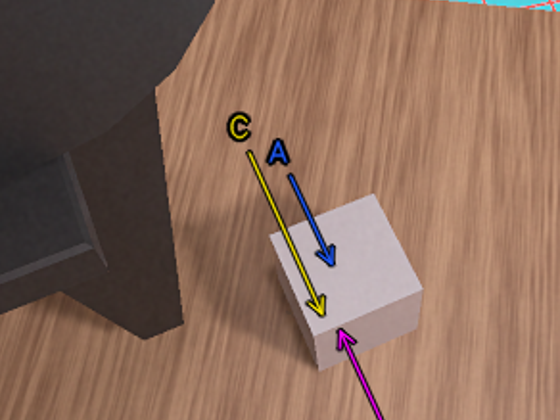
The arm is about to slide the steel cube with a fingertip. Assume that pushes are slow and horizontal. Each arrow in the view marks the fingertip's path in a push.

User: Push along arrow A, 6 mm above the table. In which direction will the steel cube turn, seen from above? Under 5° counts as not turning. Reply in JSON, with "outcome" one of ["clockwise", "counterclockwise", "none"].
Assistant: {"outcome": "none"}
